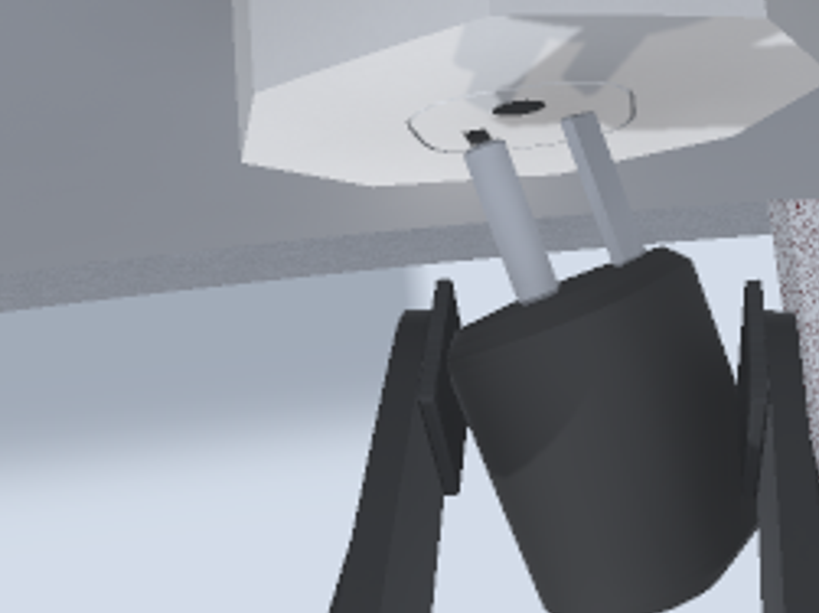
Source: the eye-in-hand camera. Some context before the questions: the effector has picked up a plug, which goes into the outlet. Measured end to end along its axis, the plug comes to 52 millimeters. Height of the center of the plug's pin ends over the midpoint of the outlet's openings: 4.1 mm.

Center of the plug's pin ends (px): (509, 138)
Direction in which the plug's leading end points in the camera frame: [-0.34, -0.93, -0.16]
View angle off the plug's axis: 85.6°
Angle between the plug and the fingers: 50.3°
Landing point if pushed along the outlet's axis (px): (505, 103)
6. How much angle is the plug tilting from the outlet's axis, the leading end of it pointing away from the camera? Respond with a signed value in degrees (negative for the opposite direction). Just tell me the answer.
-9.4
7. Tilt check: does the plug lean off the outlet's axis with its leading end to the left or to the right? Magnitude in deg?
Left, 13.6°
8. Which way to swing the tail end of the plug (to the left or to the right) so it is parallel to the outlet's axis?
Left
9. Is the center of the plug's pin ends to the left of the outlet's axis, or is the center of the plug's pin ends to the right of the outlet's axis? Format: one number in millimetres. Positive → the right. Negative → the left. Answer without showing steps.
-2.0
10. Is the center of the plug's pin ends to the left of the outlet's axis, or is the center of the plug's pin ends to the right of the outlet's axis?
Left
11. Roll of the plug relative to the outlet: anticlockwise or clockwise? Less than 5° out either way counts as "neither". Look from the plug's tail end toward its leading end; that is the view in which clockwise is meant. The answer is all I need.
Anticlockwise
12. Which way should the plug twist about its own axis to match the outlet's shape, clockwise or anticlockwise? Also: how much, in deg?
Clockwise, 26.4°
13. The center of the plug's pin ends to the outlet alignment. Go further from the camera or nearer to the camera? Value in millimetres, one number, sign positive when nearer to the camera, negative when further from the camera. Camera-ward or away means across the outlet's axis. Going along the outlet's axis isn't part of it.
-8.6
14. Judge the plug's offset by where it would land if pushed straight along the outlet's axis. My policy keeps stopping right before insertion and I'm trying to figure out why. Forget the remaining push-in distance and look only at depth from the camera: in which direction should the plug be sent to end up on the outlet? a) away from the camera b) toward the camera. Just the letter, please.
a
